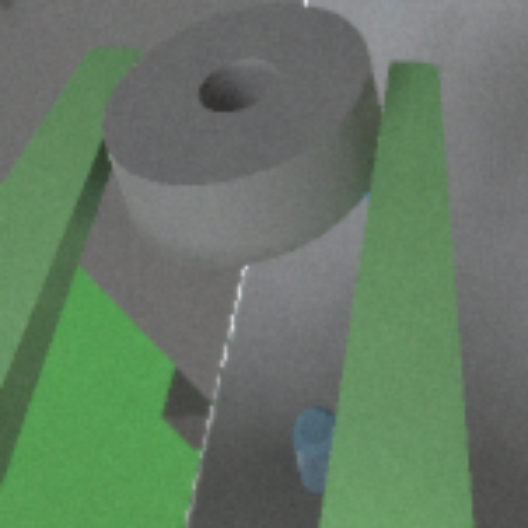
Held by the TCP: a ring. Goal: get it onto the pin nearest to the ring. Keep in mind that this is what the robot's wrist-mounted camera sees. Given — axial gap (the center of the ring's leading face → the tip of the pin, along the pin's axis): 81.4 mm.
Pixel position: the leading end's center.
(261, 163)
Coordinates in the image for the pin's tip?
(315, 427)
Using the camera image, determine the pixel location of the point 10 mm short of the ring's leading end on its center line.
(242, 98)
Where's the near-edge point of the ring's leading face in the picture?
(274, 260)
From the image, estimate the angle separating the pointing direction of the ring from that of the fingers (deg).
102
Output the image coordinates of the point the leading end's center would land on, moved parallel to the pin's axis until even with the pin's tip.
(312, 445)
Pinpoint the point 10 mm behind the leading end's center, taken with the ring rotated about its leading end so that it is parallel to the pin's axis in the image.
(251, 113)
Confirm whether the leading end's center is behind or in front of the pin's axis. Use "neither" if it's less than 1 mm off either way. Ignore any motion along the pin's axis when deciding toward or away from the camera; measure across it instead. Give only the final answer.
In front
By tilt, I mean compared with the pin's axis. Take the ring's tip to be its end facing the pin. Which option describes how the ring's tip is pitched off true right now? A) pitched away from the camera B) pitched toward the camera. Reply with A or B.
B
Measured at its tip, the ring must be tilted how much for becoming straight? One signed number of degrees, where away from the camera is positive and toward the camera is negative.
+15°
